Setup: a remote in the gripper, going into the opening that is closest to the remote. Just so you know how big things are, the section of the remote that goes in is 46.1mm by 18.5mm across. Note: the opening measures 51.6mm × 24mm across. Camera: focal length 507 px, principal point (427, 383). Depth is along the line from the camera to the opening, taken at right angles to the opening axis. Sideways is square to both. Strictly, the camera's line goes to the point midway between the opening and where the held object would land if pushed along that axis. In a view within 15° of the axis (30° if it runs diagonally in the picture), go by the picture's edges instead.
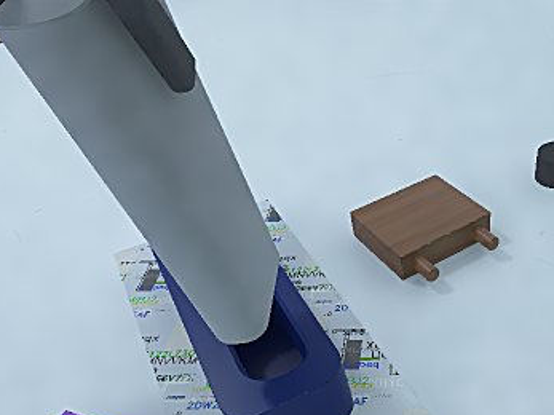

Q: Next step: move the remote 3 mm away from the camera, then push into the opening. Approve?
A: No. Swing the remote's top 5 deg right and 4 deg away from the camera, pivoting on its tip. Turn it 30 deg counterclockwise, as seen from its top. Then make that move, and slide it straight in.
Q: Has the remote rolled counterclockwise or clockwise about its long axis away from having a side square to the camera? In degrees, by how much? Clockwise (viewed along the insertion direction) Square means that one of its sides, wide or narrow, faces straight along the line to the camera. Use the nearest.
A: clockwise, 30 deg
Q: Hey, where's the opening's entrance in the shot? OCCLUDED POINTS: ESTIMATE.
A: (259, 328)
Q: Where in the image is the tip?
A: (249, 293)
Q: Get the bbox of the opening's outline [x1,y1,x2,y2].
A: [217, 288, 304, 376]
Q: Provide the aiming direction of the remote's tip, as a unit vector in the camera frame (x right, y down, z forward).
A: [0.09, 0.53, 0.84]
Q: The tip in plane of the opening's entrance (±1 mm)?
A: no
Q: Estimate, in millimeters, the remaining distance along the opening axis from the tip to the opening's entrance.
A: 20 mm
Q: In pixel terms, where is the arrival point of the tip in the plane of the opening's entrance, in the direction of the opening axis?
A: (266, 332)
